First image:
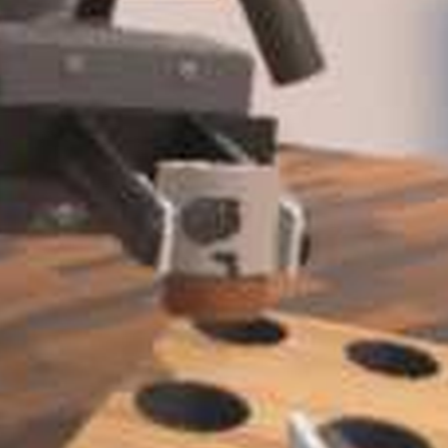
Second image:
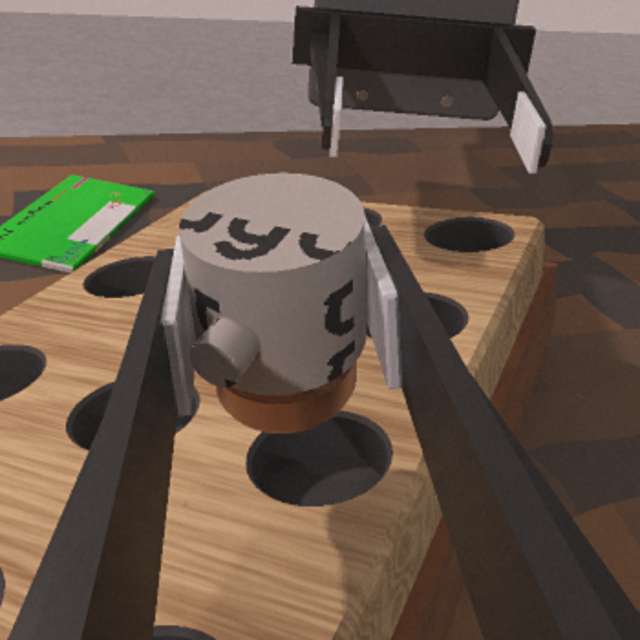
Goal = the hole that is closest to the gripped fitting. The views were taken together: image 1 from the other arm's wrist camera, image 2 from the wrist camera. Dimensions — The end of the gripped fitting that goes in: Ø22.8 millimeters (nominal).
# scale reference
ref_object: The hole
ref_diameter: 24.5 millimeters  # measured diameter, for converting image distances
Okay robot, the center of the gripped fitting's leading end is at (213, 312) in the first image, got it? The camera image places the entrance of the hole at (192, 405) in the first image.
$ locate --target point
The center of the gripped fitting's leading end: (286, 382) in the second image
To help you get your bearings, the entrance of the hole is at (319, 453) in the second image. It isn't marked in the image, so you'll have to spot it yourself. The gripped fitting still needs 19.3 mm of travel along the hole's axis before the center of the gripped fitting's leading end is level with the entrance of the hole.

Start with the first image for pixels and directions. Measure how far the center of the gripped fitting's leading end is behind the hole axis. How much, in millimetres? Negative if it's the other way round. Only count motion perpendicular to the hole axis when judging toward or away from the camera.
7.0
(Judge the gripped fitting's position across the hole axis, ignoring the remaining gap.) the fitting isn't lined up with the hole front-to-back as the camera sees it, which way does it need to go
forward, toward the camera
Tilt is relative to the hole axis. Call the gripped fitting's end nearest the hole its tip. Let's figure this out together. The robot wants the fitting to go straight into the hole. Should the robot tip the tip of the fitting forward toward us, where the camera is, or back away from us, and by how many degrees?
Back away from us, 10 degrees.
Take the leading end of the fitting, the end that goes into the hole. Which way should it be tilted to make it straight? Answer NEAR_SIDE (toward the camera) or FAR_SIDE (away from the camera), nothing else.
FAR_SIDE
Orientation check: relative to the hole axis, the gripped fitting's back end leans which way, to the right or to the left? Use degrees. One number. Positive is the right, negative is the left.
-4
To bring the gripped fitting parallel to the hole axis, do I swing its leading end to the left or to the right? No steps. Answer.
left
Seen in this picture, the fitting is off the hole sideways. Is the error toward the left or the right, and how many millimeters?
Toward the right, 2.1 mm
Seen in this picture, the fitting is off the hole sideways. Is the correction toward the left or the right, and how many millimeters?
Toward the left, 2.1 mm
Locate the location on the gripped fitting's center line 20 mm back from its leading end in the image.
(217, 220)
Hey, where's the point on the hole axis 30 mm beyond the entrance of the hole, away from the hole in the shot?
(208, 274)
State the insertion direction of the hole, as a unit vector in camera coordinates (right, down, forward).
[-0.09, 0.90, 0.42]
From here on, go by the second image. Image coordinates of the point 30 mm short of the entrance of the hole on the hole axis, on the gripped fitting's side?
(305, 303)
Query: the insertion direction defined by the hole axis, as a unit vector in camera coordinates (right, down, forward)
[0.07, 0.94, 0.33]
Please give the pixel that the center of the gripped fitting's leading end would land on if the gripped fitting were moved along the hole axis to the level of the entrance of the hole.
(297, 479)
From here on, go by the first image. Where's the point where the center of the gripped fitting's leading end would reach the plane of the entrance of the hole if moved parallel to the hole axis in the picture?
(203, 392)
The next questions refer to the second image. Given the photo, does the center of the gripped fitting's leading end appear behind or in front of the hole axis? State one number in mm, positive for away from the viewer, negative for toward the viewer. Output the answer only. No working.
-6.0
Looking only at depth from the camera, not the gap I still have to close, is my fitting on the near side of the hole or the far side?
It's on the near side.
